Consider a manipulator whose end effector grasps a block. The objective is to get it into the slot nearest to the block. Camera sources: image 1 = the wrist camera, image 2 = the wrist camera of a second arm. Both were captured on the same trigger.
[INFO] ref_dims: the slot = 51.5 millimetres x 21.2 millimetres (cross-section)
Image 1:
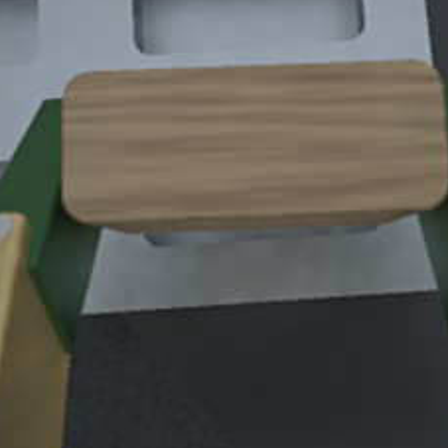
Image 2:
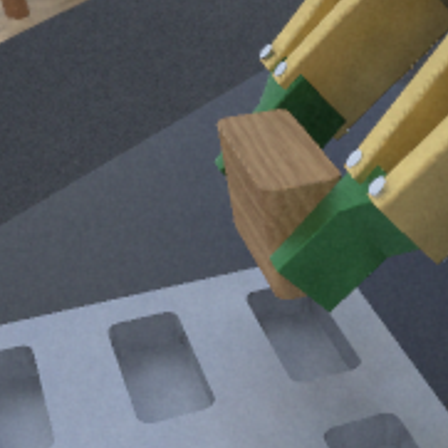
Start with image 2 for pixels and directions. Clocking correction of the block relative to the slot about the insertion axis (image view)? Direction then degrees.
CCW 1.6 deg

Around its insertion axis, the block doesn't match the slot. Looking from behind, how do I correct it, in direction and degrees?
Counter-clockwise by 1.6°

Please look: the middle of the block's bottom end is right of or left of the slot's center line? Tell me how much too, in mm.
0 mm

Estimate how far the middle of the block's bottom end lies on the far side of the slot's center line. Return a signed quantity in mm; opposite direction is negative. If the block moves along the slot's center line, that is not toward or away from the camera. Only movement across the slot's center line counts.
0
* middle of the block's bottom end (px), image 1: [255, 171]
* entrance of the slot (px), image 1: [260, 190]
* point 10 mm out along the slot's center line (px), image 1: [258, 184]
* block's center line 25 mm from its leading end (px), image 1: [255, 145]
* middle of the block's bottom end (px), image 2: [289, 252]
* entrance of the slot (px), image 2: [300, 328]
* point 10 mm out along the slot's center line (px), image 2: [297, 299]
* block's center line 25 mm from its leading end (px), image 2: [277, 162]
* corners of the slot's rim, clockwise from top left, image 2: [242, 293], [306, 278], [365, 366], [293, 385]
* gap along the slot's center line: 25 mm
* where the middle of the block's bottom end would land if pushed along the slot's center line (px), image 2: [299, 328]
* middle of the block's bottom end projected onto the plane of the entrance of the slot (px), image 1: [260, 188]
